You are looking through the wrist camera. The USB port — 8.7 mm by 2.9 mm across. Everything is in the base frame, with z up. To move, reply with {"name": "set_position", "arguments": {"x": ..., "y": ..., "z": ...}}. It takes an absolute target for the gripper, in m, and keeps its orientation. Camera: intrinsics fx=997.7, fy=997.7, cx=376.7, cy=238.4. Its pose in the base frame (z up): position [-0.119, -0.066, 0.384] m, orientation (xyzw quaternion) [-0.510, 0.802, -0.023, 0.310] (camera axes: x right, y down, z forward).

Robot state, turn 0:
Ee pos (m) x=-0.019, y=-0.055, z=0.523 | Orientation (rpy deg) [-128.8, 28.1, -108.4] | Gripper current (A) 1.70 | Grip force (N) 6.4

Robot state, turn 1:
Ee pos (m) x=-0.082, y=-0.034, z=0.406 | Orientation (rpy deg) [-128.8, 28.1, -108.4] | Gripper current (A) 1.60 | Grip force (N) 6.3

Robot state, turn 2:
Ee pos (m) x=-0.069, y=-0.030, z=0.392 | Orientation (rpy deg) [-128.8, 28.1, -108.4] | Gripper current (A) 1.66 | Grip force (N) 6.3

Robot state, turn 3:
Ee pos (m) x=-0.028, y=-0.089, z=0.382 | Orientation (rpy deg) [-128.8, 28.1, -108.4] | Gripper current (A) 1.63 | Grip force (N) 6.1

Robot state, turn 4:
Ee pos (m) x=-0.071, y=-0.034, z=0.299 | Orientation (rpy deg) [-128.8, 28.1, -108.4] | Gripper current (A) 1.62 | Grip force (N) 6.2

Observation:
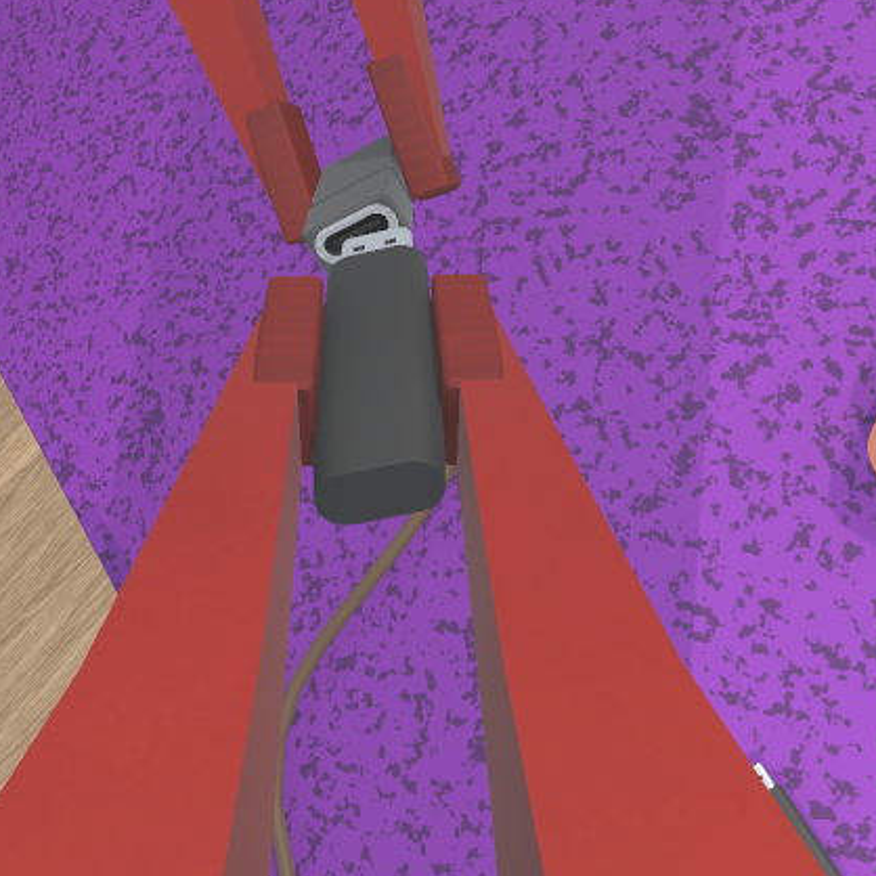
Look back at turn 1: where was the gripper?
x=-0.082, y=-0.034, z=0.406

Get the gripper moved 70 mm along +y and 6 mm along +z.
{"name": "set_position", "arguments": {"x": -0.071, "y": 0.036, "z": 0.305}}

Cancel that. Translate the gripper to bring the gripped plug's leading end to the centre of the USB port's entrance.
{"name": "set_position", "arguments": {"x": -0.067, "y": -0.031, "z": 0.296}}
